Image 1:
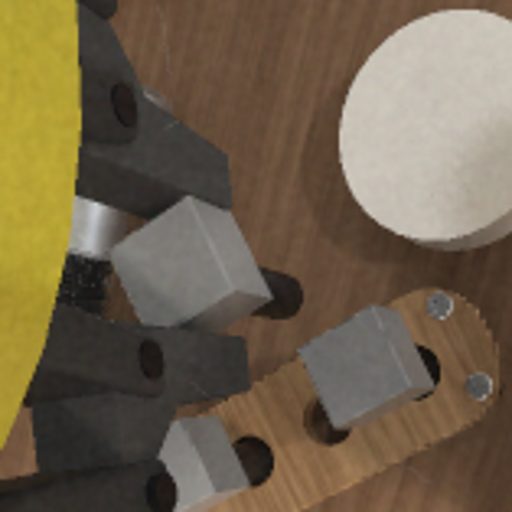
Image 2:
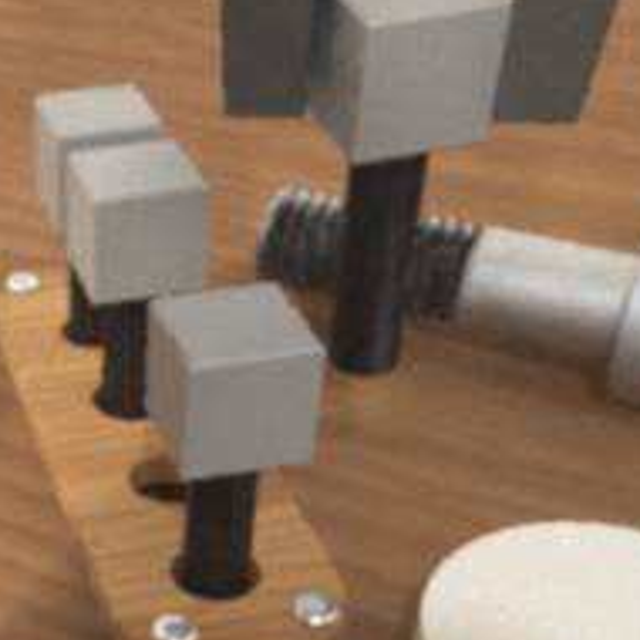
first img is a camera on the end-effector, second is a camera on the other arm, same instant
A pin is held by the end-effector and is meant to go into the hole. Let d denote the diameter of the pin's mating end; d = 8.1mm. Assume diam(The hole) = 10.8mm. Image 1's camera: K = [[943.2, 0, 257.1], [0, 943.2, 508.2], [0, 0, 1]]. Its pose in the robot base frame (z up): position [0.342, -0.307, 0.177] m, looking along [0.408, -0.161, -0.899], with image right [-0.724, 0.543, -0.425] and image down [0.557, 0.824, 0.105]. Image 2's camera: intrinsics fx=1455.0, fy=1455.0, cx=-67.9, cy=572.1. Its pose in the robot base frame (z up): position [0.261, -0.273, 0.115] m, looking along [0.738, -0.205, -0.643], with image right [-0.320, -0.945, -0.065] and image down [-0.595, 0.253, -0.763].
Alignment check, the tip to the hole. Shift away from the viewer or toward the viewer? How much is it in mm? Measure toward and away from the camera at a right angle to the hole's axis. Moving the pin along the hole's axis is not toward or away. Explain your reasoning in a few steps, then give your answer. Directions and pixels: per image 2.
Image 2: tip at (363, 357), hole at (169, 478)
Image 1: tip at (281, 297), hole at (328, 419)
Let g be the gap along the axis, d the offset away from image 2's camera, and s the offset to the right in image 2
s ≈ 21.9 mm
In image 2 it looks 15.1 mm out along the axis: 0.8 g + 0.59 d - 0.04 s = 15.1
In image 1 it looks 7.1 mm out along the axis: 0.36 g + 0.93 d + 0.03 s = 7.1
Solving: g = 20.8 mm, d = -1.1 mm
Final answer: away, 1.1 mm
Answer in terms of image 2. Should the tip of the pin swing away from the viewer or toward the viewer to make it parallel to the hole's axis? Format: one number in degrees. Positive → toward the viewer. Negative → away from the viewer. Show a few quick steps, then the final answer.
If it were straight, the pin would be seen about 59° from end-on
It's seen about 55° from end-on
Its back end leans 59 - 55 = 4° toward the viewer, so its tip points away from the viewer
Final answer: 4
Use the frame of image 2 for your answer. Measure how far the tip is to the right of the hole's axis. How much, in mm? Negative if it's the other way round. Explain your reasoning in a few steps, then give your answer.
Tip at (363, 357), hole at (169, 478)
Gap along the axis ≈ 20.7 mm
Pushed straight in, it lands at (342, 497)
Its miss has a component of 174.5 px to the right
Scale that way ≈ 7.97 px/mm
Offset = 174.5 / 7.97 = 21.9 mm
Final answer: 21.9
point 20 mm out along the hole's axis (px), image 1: (288, 421)
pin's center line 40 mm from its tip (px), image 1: (180, 272)
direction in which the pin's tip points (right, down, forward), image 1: [0.37, -0.12, 0.92]
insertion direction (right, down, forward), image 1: [0.43, -0.11, 0.90]
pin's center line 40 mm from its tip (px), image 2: (406, 21)
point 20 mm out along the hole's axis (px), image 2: (176, 346)
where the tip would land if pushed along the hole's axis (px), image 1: (324, 307)
